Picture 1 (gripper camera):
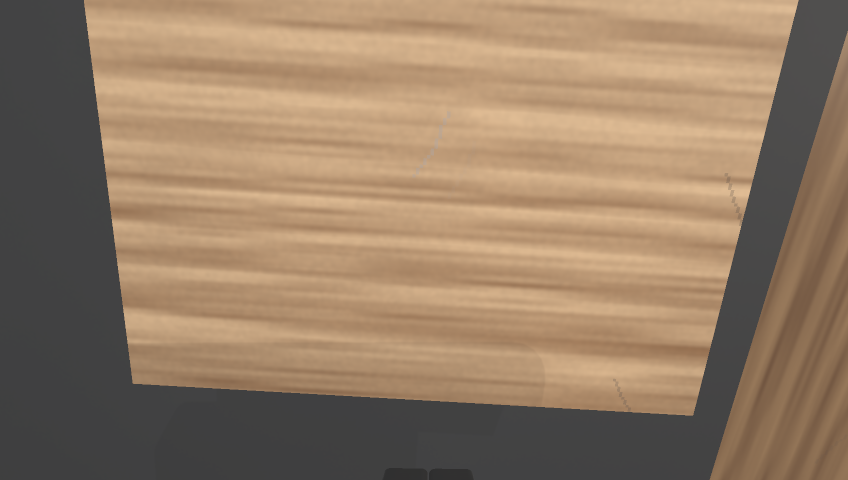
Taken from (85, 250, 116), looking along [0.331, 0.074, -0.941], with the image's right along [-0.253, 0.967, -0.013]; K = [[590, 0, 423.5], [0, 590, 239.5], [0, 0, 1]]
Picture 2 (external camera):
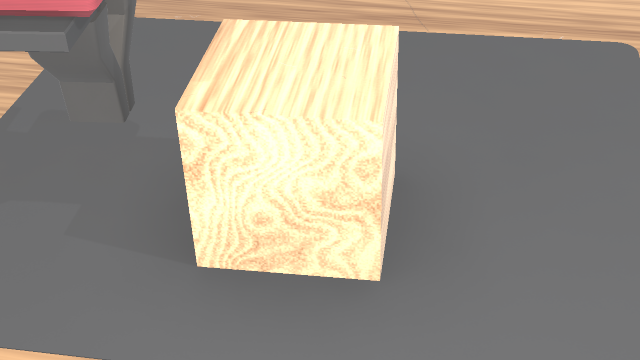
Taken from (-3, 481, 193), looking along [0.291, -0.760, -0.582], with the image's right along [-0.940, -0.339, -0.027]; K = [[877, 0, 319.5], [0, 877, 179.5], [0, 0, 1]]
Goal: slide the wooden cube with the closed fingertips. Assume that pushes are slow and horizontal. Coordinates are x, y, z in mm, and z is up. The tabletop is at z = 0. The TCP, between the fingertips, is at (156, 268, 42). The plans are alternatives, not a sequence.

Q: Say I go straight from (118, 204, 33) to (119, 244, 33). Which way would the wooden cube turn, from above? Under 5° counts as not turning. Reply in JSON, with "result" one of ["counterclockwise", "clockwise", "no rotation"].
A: {"result": "counterclockwise"}

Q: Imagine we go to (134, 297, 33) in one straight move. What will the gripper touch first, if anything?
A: Nothing

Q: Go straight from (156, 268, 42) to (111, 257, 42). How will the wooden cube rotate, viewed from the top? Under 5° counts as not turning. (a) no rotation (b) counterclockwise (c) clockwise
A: a

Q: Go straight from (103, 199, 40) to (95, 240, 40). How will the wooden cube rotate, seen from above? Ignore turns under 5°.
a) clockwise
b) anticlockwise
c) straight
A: c

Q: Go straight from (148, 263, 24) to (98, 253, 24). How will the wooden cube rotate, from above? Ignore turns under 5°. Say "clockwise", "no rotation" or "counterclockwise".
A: no rotation

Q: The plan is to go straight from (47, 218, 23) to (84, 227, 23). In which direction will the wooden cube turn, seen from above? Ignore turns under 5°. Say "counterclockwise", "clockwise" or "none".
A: counterclockwise
